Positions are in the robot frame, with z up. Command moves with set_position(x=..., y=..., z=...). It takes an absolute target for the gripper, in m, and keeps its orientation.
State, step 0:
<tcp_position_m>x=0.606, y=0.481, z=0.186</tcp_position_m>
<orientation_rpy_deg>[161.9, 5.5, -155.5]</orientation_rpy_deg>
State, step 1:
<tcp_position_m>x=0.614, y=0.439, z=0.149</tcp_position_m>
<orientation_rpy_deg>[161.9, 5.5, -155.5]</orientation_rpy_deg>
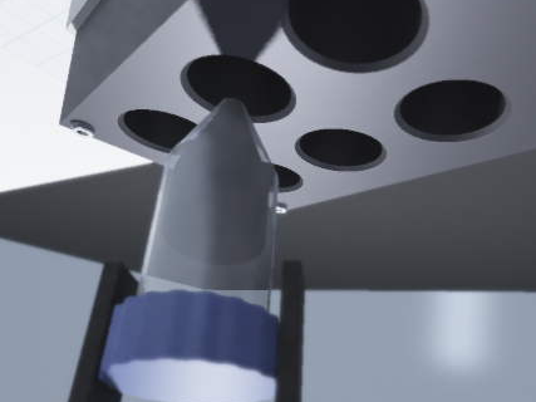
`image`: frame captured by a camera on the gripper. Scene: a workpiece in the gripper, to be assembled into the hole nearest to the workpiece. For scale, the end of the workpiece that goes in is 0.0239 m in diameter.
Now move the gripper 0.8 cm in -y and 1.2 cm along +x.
set_position(x=0.626, y=0.431, z=0.149)

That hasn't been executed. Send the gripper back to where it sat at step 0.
set_position(x=0.606, y=0.481, z=0.186)

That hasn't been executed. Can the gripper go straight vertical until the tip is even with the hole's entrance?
set_position(x=0.614, y=0.439, z=0.142)
